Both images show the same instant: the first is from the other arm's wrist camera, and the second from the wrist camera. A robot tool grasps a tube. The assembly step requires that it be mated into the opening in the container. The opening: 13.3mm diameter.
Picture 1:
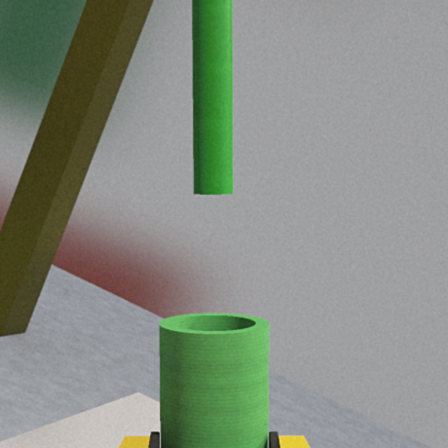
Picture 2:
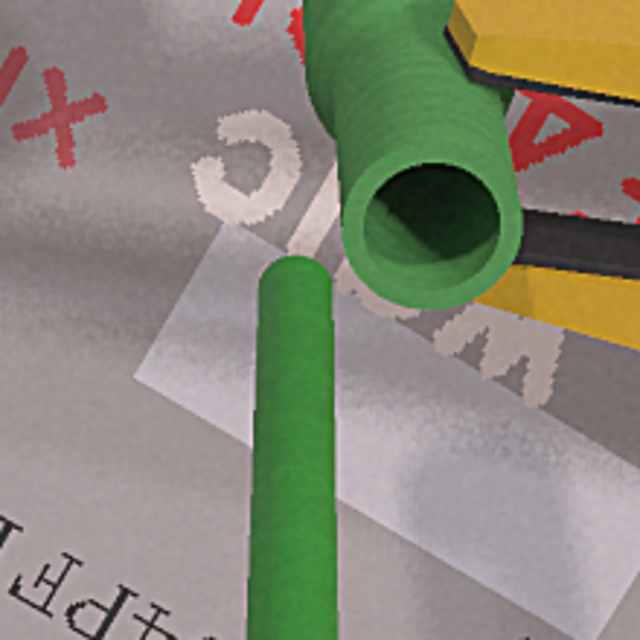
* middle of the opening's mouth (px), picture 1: [214, 322]
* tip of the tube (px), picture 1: [213, 193]
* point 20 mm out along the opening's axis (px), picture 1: [214, 197]
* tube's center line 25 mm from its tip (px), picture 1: [212, 45]
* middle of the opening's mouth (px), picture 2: [431, 227]
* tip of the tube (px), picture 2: [295, 289]
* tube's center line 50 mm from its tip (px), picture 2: [292, 578]
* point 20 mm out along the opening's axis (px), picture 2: [443, 319]
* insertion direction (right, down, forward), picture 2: [0.00, -0.58, 0.81]
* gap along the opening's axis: 19.8 mm
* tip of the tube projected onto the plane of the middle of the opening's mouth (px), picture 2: [293, 199]
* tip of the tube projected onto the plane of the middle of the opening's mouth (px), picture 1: [213, 307]
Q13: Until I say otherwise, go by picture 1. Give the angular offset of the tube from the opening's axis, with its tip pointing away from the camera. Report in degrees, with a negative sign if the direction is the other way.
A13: -1
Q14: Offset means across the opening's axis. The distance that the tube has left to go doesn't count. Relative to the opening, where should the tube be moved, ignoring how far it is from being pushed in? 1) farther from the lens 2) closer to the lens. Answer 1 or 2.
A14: 2
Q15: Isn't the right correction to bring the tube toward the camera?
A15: Yes
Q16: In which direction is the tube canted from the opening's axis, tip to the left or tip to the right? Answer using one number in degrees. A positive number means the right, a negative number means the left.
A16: 0
